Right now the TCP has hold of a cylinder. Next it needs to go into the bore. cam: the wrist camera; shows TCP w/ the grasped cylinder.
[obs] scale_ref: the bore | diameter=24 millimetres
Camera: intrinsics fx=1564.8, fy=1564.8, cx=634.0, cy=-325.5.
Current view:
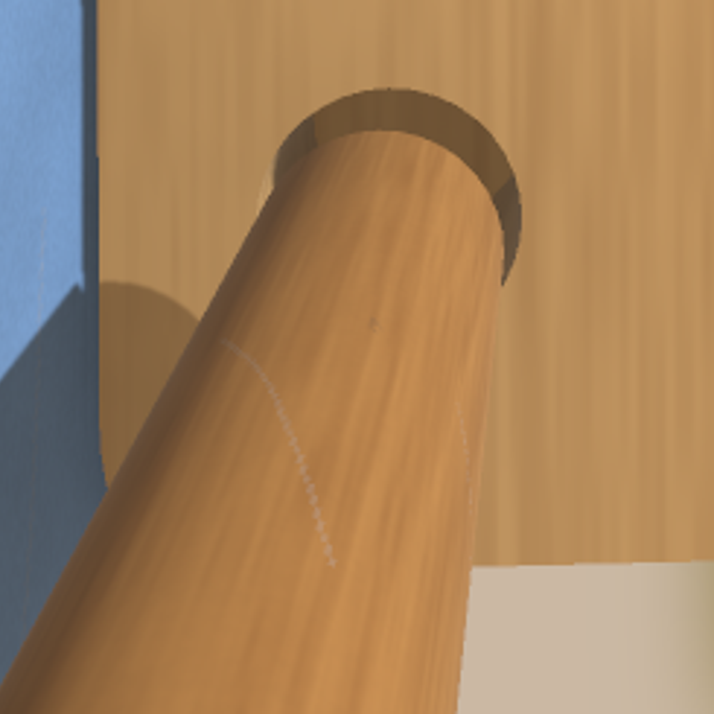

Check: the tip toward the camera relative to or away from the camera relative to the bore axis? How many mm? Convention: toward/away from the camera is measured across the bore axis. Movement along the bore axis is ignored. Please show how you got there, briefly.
Tip at (378, 254), bore at (389, 219)
Gap along the axis ≈ 11.4 mm
Pushed straight in, it lands at (394, 206)
Its miss has a component of 14.1 px toward the camera
Scale that way ≈ 11.0 px/mm
Offset = 14.1 / 11.0 = 1.3 mm
Answer: 1.3 mm toward
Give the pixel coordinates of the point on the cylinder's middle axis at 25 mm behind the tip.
(334, 396)
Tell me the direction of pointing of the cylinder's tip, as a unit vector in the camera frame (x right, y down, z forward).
[-0.04, -0.01, 1.00]
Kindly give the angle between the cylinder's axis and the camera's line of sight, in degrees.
22
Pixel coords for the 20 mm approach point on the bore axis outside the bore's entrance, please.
(360, 312)
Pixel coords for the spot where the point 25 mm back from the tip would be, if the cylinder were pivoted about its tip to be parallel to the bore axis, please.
(334, 396)
